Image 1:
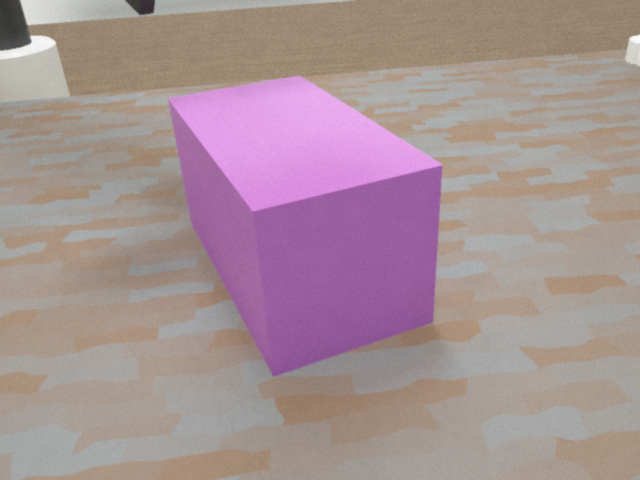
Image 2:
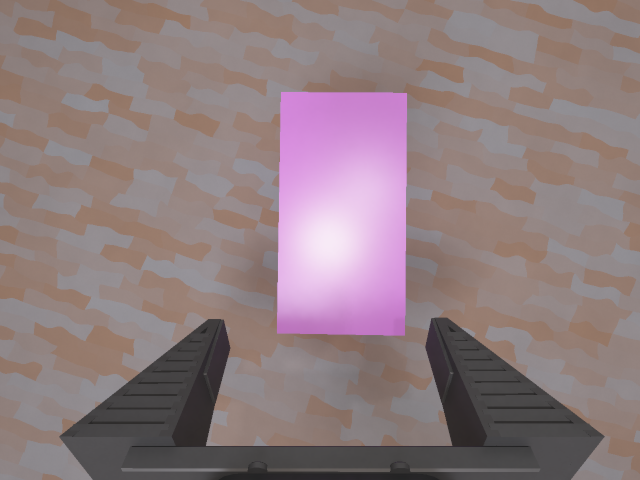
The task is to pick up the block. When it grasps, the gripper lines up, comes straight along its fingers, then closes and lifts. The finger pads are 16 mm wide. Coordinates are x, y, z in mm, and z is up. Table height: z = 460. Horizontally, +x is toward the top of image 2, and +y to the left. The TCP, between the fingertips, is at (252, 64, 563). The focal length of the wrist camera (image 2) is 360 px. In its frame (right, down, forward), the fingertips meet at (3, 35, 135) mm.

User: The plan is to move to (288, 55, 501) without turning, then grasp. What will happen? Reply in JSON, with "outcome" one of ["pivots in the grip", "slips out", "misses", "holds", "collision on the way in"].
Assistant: {"outcome": "holds"}

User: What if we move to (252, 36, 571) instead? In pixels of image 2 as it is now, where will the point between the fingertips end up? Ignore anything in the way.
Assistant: (405, 339)

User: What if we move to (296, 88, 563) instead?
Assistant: (262, 215)

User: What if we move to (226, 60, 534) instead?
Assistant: (334, 376)

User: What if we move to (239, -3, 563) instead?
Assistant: (506, 369)
